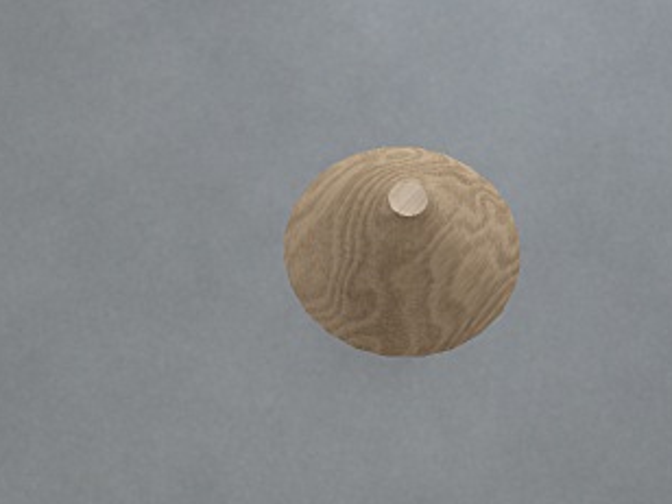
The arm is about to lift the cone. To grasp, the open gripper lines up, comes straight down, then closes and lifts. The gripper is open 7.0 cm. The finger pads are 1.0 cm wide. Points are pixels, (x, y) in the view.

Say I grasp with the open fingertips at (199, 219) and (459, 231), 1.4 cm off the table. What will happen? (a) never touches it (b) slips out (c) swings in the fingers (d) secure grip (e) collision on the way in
e
